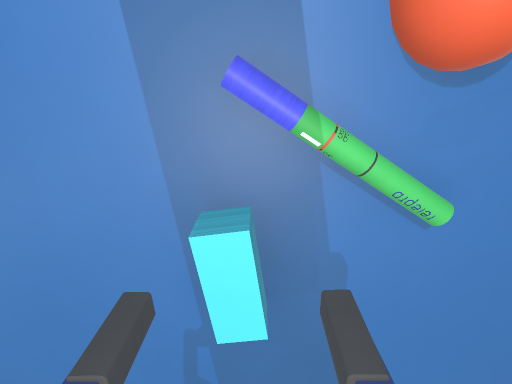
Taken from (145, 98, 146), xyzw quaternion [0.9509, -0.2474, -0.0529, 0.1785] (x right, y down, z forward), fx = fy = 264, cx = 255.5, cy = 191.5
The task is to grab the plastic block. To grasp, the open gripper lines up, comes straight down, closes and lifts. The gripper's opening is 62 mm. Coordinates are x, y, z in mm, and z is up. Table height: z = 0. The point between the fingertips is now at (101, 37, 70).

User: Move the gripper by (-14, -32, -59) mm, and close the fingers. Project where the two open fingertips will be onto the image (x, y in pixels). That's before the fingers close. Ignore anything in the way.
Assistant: (201, 275) and (300, 273)

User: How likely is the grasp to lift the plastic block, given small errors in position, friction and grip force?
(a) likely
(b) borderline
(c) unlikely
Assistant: a

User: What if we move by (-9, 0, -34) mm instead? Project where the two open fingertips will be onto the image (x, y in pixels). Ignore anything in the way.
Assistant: (165, 258) and (289, 257)

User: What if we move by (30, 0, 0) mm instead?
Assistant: (222, 271) and (400, 269)
